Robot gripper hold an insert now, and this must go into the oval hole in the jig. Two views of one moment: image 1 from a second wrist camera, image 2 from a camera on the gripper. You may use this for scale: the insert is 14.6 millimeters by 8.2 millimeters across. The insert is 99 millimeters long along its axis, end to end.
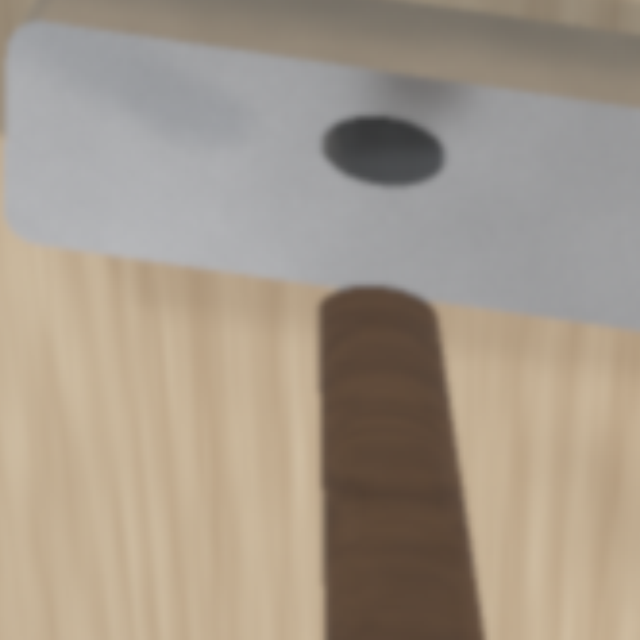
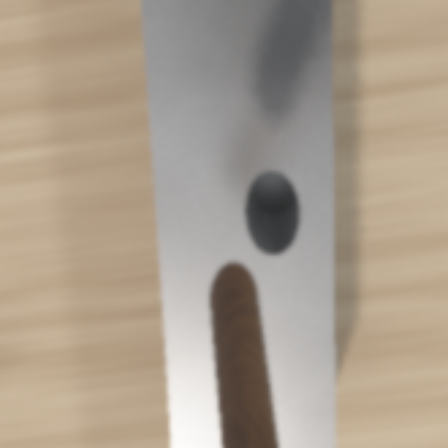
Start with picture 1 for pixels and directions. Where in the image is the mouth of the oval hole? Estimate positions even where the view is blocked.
(383, 151)

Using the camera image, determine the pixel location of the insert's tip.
(378, 314)

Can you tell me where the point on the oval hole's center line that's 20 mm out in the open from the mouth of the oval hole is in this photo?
(371, 220)

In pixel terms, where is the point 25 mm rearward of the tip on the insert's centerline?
(386, 414)

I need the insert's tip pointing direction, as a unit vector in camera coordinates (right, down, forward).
[-0.06, -0.45, 0.89]

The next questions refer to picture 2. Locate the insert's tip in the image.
(233, 299)

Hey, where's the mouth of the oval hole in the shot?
(272, 213)

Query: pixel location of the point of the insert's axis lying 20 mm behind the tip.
(240, 365)

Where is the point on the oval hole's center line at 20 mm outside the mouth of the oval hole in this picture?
(271, 255)

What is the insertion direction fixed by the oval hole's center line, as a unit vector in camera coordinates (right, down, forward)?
[0.02, -0.48, 0.88]

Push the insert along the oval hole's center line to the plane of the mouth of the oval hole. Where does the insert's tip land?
(239, 227)

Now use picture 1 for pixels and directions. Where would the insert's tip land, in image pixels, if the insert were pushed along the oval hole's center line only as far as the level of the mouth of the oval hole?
(396, 195)

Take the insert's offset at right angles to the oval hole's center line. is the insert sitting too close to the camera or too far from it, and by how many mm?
too far from the camera, 6.1 mm

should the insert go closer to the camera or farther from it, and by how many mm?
closer to the camera, 6.1 mm

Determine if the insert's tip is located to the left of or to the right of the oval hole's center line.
Right

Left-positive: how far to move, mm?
2.7 mm

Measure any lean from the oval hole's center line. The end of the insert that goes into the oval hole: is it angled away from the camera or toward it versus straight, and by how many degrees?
Away from the camera, 5°

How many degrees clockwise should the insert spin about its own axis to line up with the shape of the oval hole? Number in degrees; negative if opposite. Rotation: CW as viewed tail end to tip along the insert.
-2

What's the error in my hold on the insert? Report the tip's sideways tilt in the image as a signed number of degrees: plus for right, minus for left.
-6°

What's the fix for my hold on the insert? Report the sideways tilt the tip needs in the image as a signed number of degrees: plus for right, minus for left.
6°

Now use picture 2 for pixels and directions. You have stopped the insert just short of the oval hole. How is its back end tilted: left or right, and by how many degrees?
Right, 5°

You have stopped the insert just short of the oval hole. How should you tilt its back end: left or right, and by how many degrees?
Left, 5°

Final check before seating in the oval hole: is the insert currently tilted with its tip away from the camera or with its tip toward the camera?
It is tilted with its tip 6° toward the camera.
